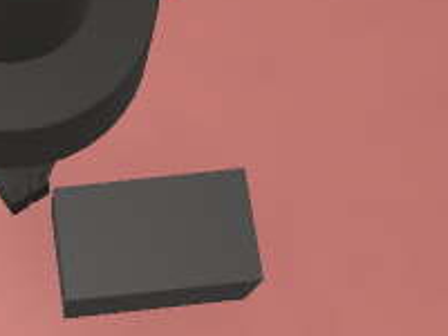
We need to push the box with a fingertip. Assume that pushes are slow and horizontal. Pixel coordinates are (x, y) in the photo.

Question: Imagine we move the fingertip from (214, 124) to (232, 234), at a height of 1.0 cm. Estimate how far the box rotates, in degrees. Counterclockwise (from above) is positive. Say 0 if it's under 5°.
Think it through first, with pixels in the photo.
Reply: In the photo, it goes mostly down.
The center of mass is at (151, 245). Projected to the push's height, it's at (149, 250).
The push's line passes right of the center of mass.
Pushing down, right of the center of mass, turns it clockwise.
Answer: -31
